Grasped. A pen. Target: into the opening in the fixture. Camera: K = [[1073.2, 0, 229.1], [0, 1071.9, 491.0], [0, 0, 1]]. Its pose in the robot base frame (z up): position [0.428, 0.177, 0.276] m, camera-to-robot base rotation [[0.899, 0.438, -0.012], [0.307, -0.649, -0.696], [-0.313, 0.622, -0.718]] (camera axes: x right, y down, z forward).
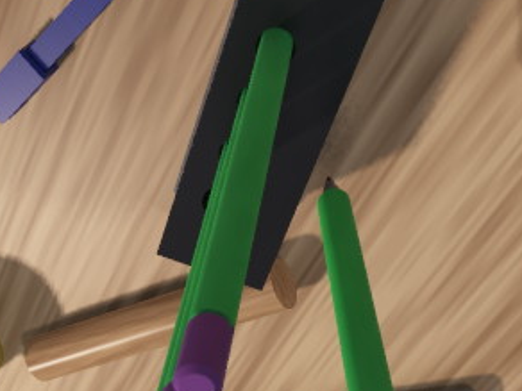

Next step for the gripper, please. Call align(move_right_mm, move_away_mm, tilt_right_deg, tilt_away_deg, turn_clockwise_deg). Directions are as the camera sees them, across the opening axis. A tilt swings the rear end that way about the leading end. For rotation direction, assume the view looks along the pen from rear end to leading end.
align(-23.9, 17.7, -6, 8, 0)

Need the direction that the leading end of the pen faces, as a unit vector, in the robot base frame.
[-0.28, -0.15, -0.95]

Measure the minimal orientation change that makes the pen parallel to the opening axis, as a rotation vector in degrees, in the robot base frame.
[9, -5, -2]

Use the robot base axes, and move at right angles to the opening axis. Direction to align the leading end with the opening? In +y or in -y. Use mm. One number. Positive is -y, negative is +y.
21.4
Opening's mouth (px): (219, 203)
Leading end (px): (328, 178)
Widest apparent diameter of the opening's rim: 36 px
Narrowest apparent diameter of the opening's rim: 31 px
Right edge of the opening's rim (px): (237, 206)
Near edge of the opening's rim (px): (222, 187)
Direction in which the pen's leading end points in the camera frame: [0.00, -0.61, 0.79]
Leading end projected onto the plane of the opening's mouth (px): (331, 156)
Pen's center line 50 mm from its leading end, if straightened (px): (313, 305)
